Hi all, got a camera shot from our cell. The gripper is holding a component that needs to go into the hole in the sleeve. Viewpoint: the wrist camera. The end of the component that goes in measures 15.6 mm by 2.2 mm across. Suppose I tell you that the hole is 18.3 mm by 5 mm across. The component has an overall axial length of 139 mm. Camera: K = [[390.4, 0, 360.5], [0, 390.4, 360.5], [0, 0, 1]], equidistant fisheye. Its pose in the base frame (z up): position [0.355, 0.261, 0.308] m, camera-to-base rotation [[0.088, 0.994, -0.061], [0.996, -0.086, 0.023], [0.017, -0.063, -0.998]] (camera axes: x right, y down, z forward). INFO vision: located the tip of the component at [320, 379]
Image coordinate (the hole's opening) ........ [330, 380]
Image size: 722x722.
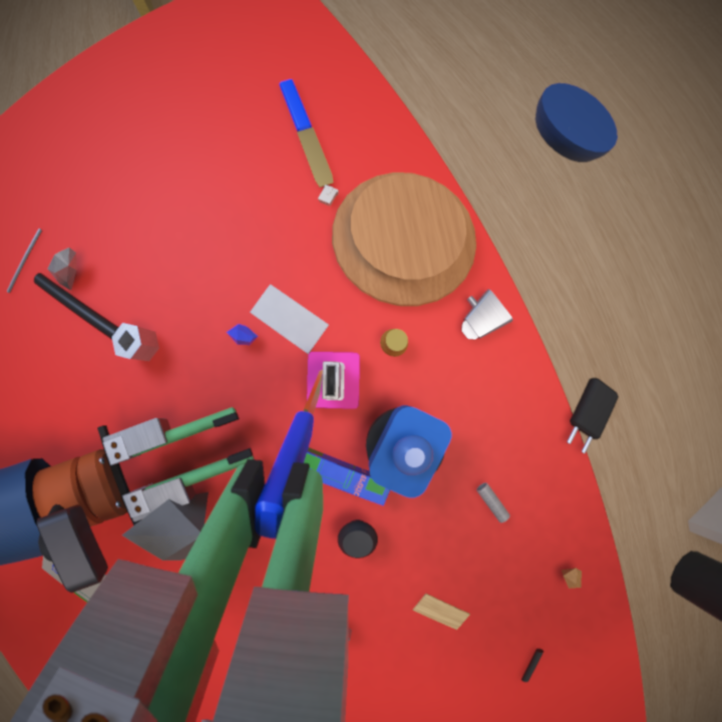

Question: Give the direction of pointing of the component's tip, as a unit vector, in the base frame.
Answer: [-0.33, 0.07, -0.94]

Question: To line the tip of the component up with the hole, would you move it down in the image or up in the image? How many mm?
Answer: down, 0.6 mm

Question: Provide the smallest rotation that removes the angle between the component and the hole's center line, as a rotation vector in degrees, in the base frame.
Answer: [-4, -19, 0]

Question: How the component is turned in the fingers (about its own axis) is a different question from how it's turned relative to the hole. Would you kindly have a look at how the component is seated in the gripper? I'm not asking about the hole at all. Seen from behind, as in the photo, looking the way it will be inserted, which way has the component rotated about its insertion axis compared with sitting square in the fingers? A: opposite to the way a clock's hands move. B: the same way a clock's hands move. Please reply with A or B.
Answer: B

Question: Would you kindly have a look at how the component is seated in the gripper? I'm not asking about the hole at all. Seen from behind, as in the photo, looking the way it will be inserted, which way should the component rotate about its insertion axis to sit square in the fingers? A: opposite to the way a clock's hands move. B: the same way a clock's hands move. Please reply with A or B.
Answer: A

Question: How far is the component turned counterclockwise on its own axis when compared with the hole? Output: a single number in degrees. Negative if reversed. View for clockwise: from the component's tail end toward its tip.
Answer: -8

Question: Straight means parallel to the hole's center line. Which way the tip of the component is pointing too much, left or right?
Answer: It points too much to the right.

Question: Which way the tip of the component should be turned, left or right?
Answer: It should be turned to the left.

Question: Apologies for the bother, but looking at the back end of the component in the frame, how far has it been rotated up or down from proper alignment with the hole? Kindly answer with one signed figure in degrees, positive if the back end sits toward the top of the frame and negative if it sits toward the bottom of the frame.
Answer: -19°

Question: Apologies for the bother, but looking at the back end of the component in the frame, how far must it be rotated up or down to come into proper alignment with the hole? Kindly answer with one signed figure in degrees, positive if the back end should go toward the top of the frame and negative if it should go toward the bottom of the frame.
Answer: +19°

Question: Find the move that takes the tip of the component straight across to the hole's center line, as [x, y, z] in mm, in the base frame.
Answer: [1.1, 5.9, 0.0]

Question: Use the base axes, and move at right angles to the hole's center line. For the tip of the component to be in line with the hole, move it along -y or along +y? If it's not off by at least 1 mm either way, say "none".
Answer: +y

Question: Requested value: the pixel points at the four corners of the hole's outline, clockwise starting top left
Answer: [327, 365], [335, 365], [334, 395], [326, 395]

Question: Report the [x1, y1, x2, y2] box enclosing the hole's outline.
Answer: [326, 365, 335, 395]

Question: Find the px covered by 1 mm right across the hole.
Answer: 1.6

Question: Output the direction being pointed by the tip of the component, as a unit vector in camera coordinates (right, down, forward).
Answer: [0.02, -0.27, 0.96]

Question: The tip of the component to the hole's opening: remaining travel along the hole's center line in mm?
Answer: Unclear from nearly end-on: probably 0 to 21 mm. A look from the side would help.

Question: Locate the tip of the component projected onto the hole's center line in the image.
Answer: [330, 380]

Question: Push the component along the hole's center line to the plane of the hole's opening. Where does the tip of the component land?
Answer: [321, 379]

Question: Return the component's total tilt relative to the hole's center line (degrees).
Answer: 19°

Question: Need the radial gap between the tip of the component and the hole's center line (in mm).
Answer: 6.0 mm
